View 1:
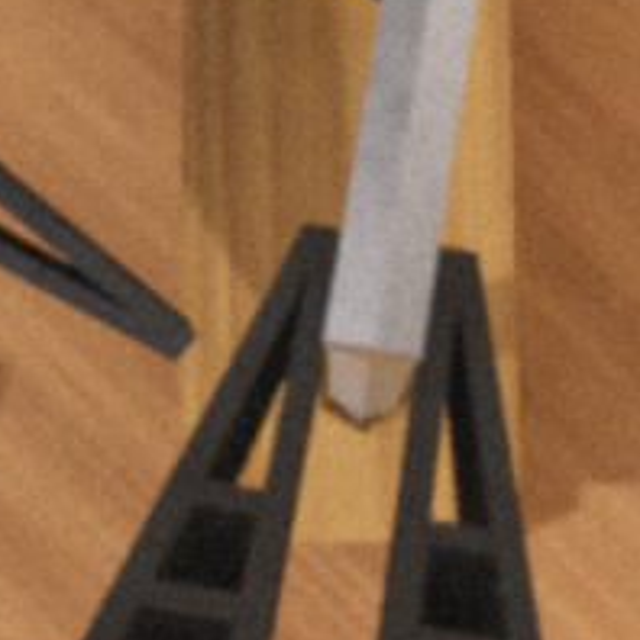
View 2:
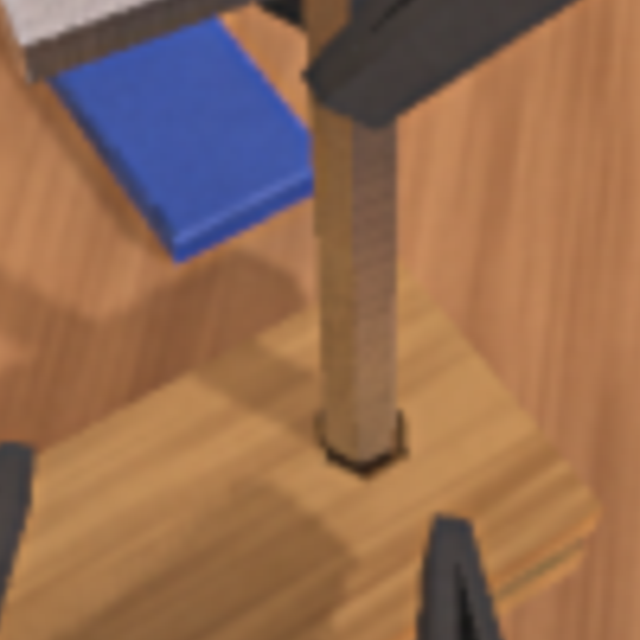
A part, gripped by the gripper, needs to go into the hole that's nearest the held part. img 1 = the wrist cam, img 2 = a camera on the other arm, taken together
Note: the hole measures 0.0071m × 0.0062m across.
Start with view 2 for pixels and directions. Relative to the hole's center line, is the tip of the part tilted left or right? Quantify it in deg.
5° right

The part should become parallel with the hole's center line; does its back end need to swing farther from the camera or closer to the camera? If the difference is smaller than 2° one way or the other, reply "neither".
neither

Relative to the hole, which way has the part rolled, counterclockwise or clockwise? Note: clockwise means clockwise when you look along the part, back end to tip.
Clockwise

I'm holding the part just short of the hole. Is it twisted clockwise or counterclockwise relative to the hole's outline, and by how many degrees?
Clockwise, 10 degrees.
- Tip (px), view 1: [366, 382]
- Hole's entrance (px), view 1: [365, 382]
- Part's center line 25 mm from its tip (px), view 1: [371, 354]
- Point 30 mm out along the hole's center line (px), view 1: [339, 368]
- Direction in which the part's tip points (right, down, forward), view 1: [0.00, 0.27, 0.96]
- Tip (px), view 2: [360, 432]
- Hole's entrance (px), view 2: [361, 435]
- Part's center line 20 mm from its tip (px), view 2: [358, 300]
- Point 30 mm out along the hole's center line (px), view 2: [392, 239]
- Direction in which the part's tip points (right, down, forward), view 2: [0.08, 0.59, 0.81]
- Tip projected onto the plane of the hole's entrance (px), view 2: [360, 434]
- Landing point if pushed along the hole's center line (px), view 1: [367, 382]
